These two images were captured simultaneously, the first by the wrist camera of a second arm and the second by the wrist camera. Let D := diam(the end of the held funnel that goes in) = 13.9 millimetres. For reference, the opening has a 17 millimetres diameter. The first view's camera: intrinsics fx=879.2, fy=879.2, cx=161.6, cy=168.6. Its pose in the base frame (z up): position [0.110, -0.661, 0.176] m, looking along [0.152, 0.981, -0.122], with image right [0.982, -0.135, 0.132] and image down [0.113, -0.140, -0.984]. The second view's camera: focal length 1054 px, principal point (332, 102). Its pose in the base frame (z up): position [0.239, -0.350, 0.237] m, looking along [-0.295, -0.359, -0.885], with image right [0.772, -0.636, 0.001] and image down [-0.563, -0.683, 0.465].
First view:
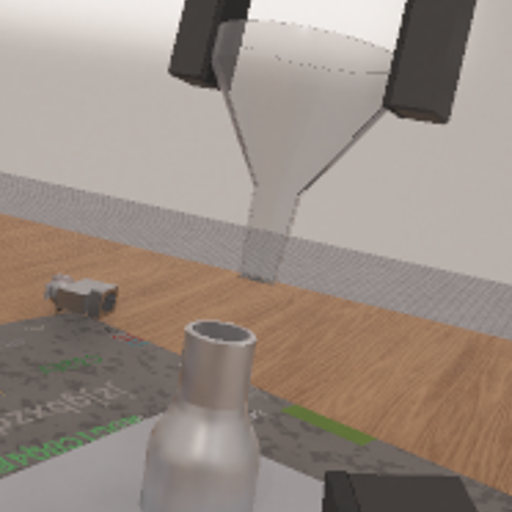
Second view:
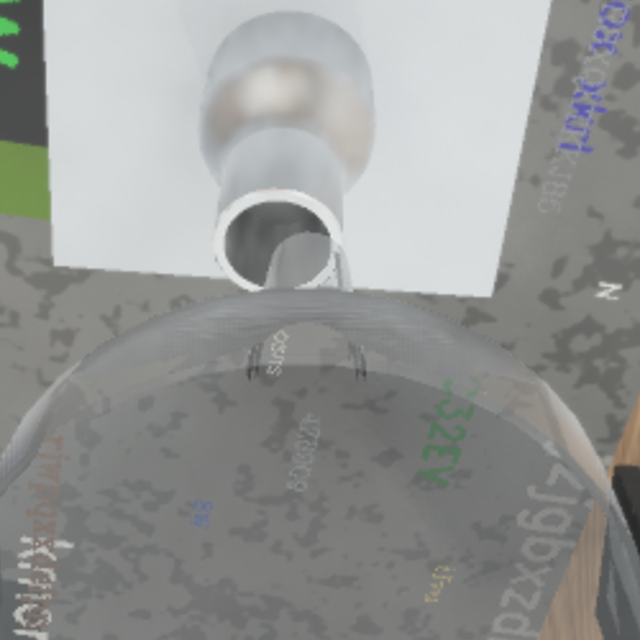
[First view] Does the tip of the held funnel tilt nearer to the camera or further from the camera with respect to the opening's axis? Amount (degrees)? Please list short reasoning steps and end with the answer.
If it were straight, the held funnel would be seen about 77° from end-on
It's seen about 86° from end-on
Its back end leans 86 - 77 = 9° further from the camera, so its tip points nearer to the camera
Final answer: 9 degrees nearer
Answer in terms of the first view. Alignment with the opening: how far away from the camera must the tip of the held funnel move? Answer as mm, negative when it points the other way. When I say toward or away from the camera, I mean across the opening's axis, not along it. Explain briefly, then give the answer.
The first view: tip at (256, 280), opening at (221, 331)
The second view: tip at (309, 268), opening at (277, 246)
Let g be the gap along the axis, d the offset away from the first view's camera, and s the offset to the right in the first view
s ≈ 7.9 mm
In the first view it looks 16.1 mm out along the axis: 0.96 g + 0.29 d = 16.1
In the second view it looks 2.8 mm out along the axis: 0.58 g - 0.71 d - 0.4 s = 2.8
Solving: g = 15.5 mm, d = 4.3 mm
Final answer: -4.3
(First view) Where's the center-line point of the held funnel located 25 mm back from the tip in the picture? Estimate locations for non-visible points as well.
(275, 196)
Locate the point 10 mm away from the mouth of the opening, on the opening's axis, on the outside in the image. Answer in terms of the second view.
(274, 285)
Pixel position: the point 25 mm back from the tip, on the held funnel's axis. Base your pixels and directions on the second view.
(306, 362)
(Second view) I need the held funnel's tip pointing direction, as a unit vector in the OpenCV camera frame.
[-0.01, -0.30, 0.96]
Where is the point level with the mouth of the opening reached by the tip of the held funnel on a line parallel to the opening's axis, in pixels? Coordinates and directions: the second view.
(311, 207)
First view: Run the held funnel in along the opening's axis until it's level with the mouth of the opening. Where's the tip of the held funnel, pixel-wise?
(248, 331)
